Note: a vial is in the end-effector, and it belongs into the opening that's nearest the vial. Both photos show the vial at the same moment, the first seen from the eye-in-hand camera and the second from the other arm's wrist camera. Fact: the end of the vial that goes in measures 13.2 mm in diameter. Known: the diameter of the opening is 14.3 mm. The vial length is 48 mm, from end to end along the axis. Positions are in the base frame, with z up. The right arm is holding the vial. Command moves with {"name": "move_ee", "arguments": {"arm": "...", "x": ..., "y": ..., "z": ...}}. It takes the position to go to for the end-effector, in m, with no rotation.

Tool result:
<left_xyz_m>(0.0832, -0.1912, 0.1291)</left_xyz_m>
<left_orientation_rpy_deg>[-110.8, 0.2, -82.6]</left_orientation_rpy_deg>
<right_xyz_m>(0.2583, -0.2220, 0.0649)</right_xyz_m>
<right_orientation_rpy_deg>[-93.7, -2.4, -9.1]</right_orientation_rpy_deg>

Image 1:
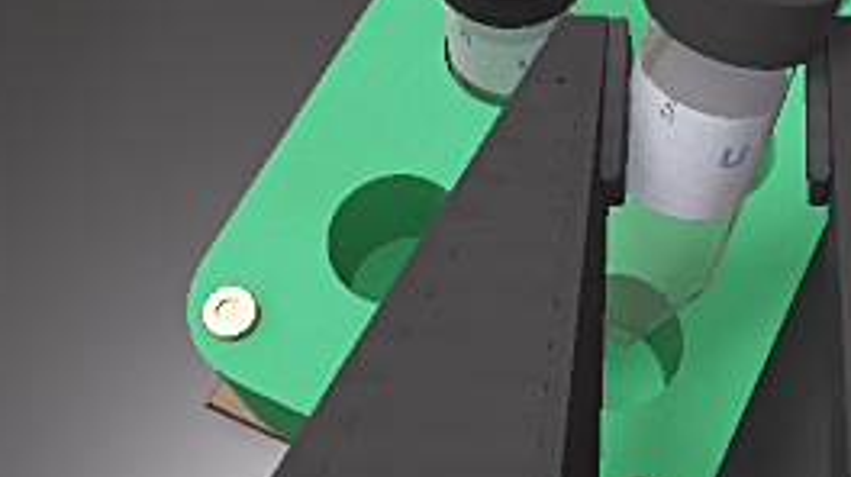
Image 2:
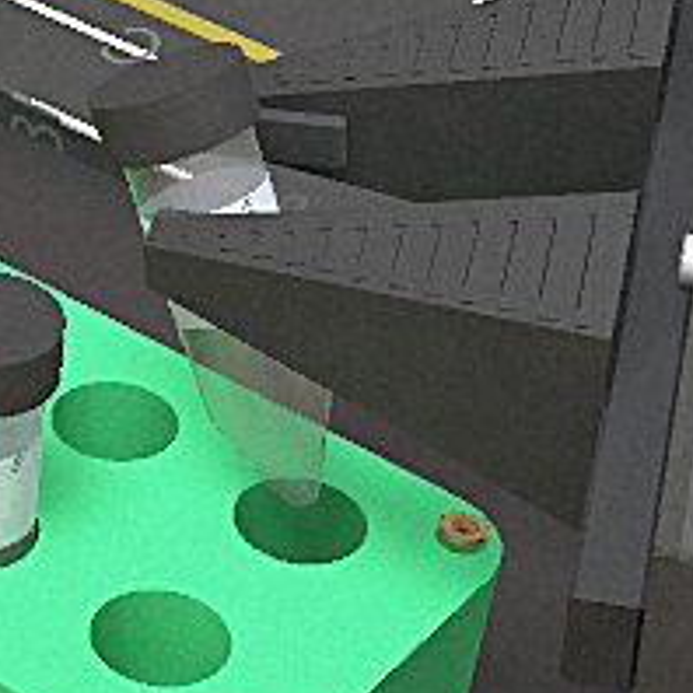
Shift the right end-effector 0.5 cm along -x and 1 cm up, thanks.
{"name": "move_ee", "arguments": {"arm": "right", "x": 0.2533, "y": -0.2220, "z": 0.0749}}
